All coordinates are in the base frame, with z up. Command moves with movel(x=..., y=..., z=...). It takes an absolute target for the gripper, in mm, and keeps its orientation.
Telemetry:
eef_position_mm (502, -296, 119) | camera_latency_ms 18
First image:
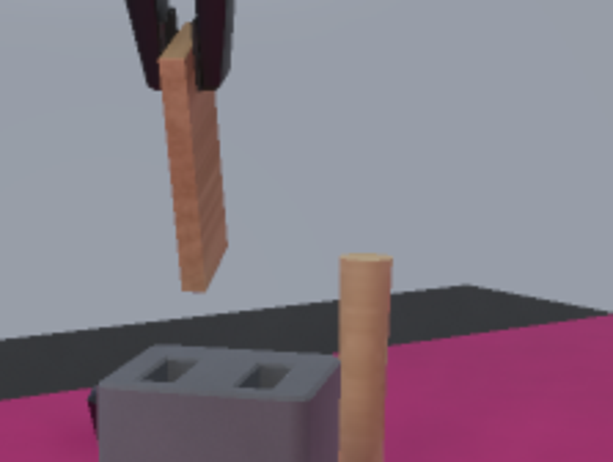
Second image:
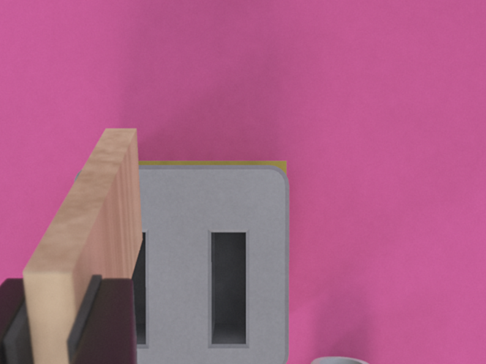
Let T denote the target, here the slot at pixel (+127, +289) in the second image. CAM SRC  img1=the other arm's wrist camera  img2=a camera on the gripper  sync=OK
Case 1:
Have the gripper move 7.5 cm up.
movel(x=502, y=-296, z=194)
